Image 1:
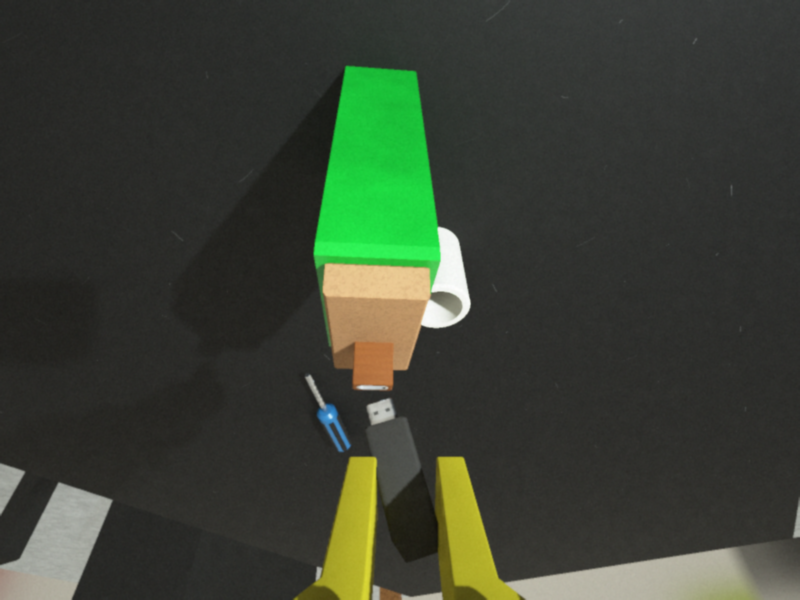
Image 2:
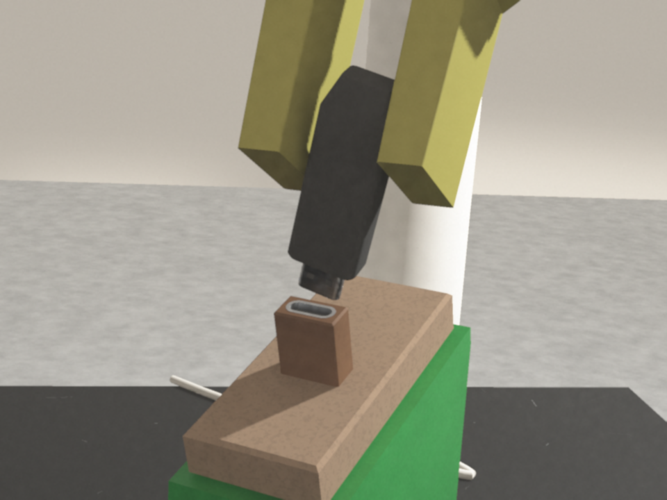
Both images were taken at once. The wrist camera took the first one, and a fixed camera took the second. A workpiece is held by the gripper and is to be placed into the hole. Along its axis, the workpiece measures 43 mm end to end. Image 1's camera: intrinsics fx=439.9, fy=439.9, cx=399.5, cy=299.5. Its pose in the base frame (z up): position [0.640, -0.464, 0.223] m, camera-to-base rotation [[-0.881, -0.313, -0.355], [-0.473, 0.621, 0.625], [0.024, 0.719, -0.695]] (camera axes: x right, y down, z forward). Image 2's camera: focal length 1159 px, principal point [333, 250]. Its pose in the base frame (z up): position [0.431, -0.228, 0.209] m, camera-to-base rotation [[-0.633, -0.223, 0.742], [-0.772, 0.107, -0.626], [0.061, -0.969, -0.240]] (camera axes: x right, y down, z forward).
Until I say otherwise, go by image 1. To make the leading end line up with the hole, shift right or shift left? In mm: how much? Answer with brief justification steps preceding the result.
Leading end at [379, 402], hole at [372, 387]
Gap along the axis ≈ 4.5 mm
Pushed straight in, it lands at [379, 387]
Its miss has a component of 7.0 px right
Scale that way ≈ 3.2 px/mm
Offset = 7.0 / 3.2 = 2.2 mm
Answer: 2.2 mm left

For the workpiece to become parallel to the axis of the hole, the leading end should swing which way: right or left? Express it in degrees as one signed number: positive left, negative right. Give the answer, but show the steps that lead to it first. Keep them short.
Leading end at [379, 402]
30 mm back along its center line: [407, 505]
If it were straight, that would be at [376, 510]
The difference has a component of 30.4 px right
At about 3.61 px/mm, that's 30.4 / 3.61 = 8.4 mm
Its back end leans asin(8.4 / 30) = 16° that way, so its leading end points left
Answer: -16

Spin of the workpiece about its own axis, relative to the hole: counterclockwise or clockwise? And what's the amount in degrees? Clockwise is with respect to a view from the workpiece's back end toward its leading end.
5° counterclockwise

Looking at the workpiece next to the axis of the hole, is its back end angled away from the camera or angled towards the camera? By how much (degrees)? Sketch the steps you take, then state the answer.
If it were straight, the workpiece would be seen about 76° from end-on
It's seen about 74° from end-on
Its back end leans 76 - 74 = 2° towards the camera, so its leading end points away from the camera
Answer: 2° towards
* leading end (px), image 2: [318, 291]
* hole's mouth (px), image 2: [310, 309]
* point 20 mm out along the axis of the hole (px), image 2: [300, 213]
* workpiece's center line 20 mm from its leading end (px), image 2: [341, 198]
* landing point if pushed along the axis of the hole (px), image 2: [320, 312]

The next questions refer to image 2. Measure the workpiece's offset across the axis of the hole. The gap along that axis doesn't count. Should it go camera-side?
No.

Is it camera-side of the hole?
Yes.

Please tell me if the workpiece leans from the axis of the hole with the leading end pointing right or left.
left

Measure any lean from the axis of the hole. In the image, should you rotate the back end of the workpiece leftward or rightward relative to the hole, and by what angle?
Leftward, 16°
